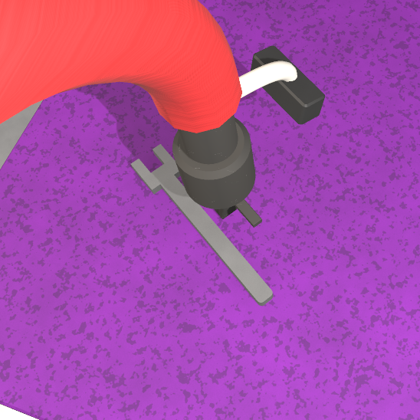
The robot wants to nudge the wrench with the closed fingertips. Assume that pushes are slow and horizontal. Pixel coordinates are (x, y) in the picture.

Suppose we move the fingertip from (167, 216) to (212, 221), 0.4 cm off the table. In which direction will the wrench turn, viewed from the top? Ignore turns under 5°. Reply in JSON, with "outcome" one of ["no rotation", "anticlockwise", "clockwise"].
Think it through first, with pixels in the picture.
In the picture, it goes mostly right.
The center of mass is at (198, 218).
The push's line passes through the center of mass.
Pushing right, through the center of mass, slides it with almost no turn.
Answer: {"outcome": "no rotation"}
